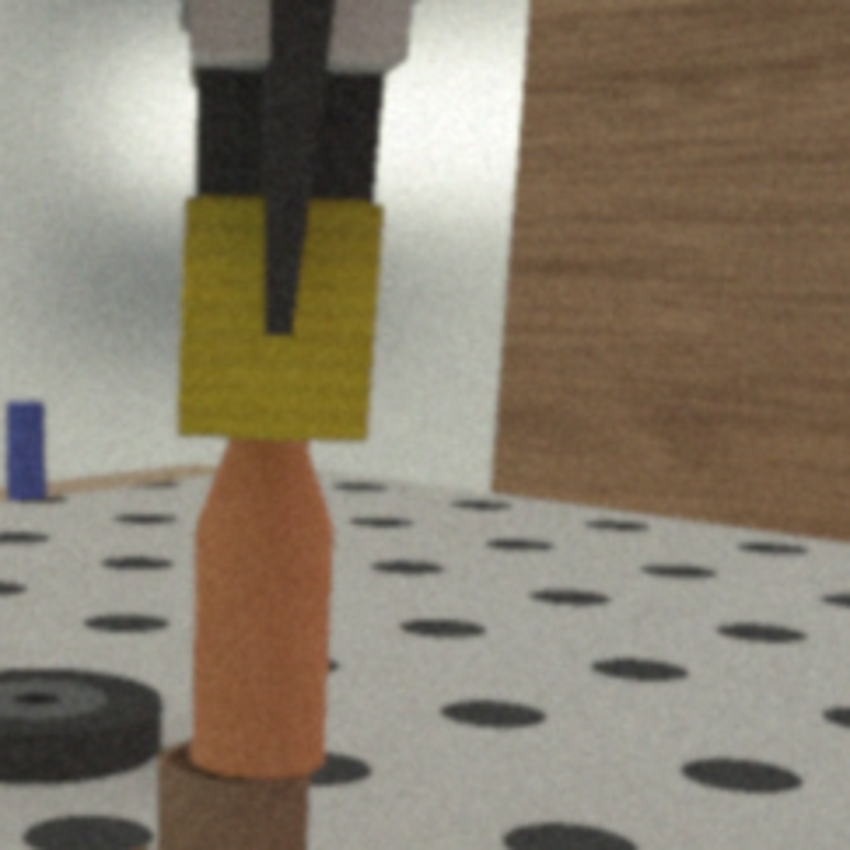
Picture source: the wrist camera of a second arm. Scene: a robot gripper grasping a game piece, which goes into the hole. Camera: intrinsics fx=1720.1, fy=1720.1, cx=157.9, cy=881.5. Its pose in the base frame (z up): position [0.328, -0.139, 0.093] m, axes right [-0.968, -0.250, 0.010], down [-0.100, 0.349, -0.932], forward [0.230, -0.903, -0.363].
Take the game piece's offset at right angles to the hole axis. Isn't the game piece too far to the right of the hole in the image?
Yes
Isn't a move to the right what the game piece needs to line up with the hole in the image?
No
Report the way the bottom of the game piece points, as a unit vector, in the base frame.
[-0.01, 0.04, -1.00]
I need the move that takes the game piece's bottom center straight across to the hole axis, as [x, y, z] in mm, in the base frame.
[3.7, -3.0, 0.0]
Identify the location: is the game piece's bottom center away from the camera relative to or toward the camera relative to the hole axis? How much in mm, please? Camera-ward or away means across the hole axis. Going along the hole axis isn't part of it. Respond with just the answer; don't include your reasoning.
toward, 3.7 mm
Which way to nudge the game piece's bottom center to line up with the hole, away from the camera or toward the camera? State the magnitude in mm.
away, 3.7 mm
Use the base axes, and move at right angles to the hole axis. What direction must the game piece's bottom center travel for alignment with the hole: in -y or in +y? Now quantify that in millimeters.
-y, 3.0 mm
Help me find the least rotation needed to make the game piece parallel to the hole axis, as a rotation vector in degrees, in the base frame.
[-2, -1, 0]
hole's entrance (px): (234, 758)
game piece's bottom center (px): (257, 761)
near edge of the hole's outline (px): (233, 778)
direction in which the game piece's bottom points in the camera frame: [-0.01, 0.94, 0.33]
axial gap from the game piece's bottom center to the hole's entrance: 0.8 mm
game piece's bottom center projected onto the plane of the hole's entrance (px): (257, 766)
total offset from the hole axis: 4.8 mm
